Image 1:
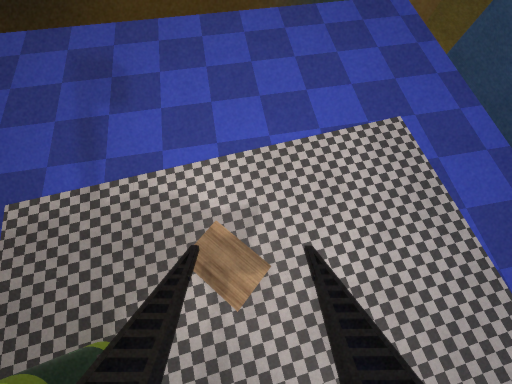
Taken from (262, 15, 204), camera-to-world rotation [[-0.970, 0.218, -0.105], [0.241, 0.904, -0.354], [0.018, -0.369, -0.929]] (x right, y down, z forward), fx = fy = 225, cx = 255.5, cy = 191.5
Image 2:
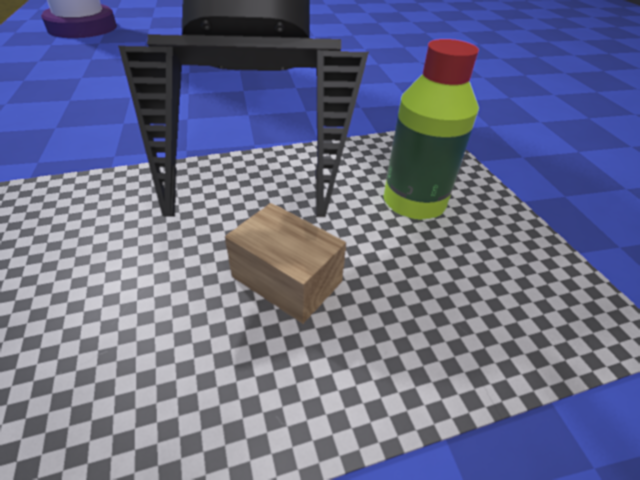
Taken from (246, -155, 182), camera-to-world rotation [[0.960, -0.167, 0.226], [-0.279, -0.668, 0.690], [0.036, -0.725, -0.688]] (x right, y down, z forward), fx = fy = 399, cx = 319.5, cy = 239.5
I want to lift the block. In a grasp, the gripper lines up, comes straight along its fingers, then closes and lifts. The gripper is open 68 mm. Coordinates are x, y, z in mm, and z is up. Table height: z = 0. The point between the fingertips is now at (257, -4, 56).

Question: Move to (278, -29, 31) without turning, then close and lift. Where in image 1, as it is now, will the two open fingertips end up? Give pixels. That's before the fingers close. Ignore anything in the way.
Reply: (174, 227) and (262, 227)

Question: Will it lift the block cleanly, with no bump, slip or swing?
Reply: No.
